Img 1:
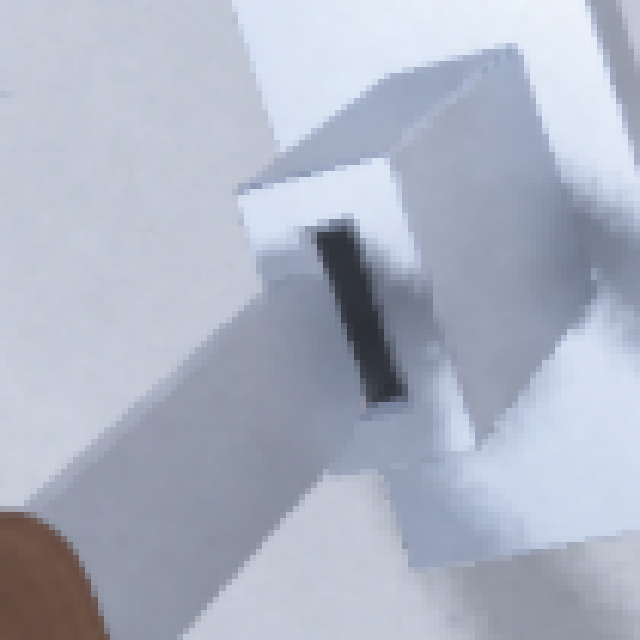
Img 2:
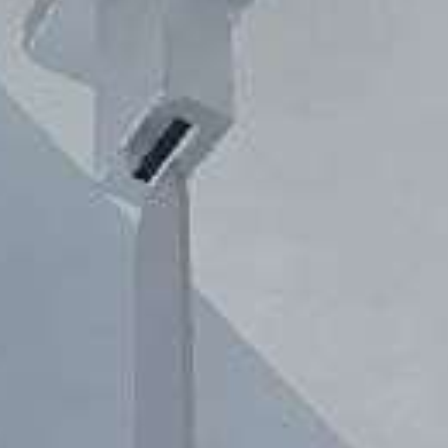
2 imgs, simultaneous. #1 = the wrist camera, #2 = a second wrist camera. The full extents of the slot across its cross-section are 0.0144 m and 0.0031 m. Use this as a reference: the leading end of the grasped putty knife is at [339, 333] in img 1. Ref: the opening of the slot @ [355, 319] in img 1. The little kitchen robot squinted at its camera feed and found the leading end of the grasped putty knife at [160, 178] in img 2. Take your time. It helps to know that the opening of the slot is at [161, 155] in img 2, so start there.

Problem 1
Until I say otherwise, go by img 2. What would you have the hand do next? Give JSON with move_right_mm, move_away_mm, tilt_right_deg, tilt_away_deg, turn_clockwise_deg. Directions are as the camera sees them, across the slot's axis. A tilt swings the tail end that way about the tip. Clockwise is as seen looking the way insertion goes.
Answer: {"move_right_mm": 0.3, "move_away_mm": -0.1, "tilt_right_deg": 0, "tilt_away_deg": 0, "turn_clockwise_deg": 0}

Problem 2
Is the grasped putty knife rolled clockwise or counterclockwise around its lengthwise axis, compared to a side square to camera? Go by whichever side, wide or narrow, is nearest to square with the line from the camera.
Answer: Clockwise
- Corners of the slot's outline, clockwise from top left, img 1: [309, 237], [346, 228], [401, 401], [363, 409]
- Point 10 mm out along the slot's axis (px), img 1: [319, 354]
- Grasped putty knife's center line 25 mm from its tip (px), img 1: [244, 430]
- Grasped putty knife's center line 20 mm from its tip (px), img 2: [161, 274]
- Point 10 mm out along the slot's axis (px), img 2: [162, 201]
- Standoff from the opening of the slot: 4.9 mm
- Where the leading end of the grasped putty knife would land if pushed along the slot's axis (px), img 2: [160, 155]
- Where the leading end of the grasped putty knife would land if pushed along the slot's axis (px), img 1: [356, 316]
